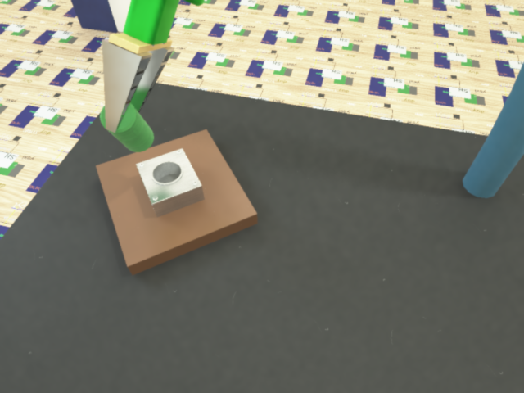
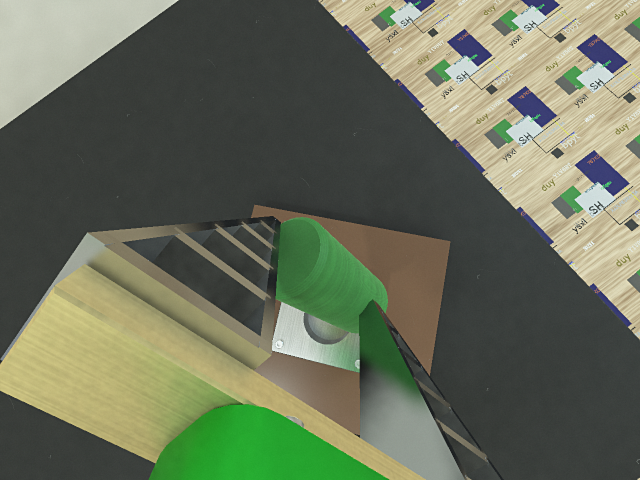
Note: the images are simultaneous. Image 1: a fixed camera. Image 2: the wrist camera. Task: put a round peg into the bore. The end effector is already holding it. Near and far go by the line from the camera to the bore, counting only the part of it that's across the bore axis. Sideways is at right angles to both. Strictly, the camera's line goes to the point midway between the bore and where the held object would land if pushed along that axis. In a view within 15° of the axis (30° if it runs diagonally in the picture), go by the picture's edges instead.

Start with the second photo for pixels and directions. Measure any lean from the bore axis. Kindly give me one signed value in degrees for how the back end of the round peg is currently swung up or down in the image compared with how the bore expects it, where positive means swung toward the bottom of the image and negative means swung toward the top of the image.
-16°

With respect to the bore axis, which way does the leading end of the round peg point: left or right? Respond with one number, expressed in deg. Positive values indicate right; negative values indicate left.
23

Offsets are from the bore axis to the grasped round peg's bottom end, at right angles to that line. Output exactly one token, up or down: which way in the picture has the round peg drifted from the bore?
up

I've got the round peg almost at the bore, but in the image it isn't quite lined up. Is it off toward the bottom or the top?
top
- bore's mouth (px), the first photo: (167, 172)
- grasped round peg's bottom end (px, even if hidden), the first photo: (139, 138)
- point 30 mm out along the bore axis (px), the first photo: (161, 153)
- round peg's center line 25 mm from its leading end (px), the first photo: (131, 130)
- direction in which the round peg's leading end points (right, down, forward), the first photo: [-0.03, 0.16, 0.99]
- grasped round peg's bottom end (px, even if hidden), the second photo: (359, 303)
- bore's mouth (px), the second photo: (327, 319)
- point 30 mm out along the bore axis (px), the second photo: (323, 323)
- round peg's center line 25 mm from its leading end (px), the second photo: (338, 288)
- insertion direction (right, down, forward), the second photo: [0.10, 0.18, 0.98]
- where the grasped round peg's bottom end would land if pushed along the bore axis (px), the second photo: (358, 301)
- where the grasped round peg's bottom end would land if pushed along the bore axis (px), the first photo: (149, 166)
